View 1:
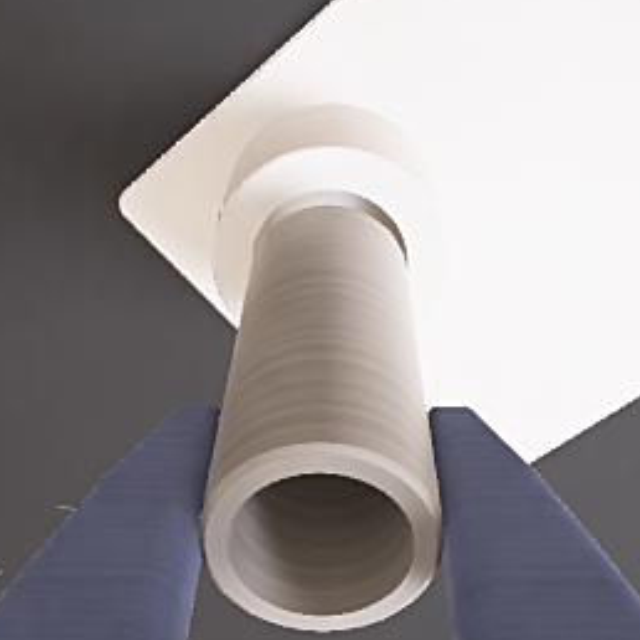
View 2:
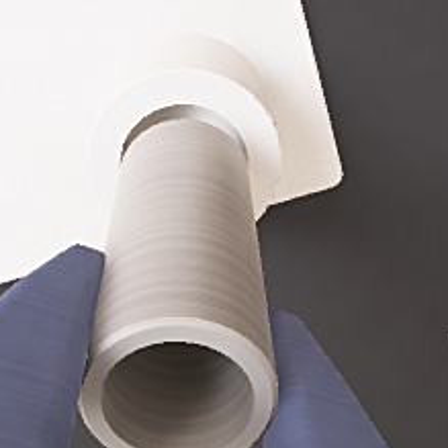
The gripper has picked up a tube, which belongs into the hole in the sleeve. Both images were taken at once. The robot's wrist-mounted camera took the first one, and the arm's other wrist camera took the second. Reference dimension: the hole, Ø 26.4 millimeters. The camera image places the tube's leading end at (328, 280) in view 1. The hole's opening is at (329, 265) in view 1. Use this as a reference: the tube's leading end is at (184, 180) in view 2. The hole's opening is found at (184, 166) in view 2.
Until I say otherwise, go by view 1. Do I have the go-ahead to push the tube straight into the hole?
Yes. It's lined up and straight, so slide it straight in.
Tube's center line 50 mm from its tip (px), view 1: (323, 462)
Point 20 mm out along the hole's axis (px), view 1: (328, 320)
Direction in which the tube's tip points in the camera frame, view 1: [0.02, -0.54, 0.84]
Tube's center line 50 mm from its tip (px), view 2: (179, 331)
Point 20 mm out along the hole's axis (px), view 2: (182, 211)
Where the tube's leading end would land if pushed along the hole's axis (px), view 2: (184, 167)
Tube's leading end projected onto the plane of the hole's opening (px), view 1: (328, 264)
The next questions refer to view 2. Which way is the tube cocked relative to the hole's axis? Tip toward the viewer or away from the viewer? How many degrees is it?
0.0°
